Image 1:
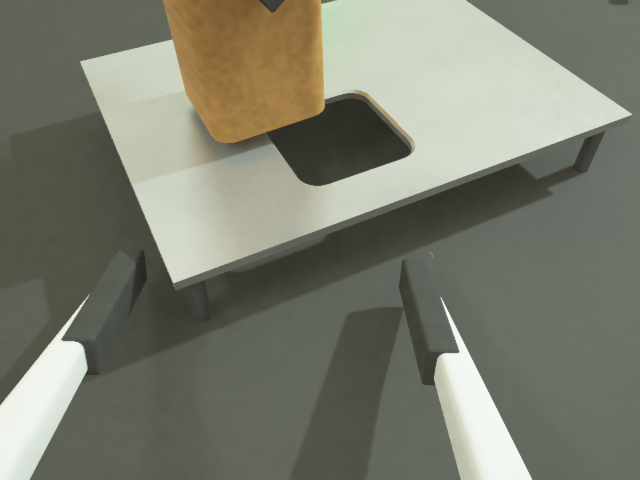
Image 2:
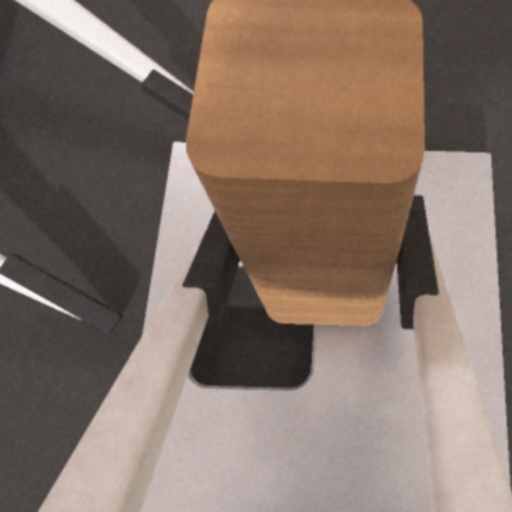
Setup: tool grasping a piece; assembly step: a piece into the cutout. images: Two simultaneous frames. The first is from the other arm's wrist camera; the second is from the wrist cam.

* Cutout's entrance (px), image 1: x=335, y=133
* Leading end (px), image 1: x=253, y=97
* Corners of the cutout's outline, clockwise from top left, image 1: x=255, y=117, x=358, y=87, x=420, y=150, x=307, y=189
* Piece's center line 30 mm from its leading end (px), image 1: x=240, y=3
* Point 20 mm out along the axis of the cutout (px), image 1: x=337, y=75
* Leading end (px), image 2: x=327, y=266
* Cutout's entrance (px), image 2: x=254, y=323
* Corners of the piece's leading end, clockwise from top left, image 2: x=274, y=211, x=384, y=215, x=383, y=326, x=264, y=322
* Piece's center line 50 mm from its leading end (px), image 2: x=321, y=206
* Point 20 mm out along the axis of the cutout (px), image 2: x=244, y=311
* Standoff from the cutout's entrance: 5.0 mm
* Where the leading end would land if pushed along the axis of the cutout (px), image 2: x=327, y=270
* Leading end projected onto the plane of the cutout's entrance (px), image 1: x=254, y=110

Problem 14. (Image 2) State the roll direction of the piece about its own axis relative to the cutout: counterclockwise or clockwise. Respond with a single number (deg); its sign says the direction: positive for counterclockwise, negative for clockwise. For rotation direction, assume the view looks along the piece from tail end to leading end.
0

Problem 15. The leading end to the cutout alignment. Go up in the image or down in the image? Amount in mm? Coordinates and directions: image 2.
Down, 17.0 mm

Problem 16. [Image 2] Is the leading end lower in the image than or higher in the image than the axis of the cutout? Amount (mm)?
Higher, 17.0 mm

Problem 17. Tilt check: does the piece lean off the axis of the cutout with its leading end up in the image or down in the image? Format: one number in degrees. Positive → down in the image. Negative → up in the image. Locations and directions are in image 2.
2

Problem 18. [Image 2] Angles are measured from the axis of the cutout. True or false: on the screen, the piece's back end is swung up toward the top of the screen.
True

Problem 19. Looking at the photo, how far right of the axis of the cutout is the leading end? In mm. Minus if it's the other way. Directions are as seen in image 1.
-24.8

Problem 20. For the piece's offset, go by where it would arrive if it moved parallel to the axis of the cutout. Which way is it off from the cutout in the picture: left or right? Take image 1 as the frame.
Left
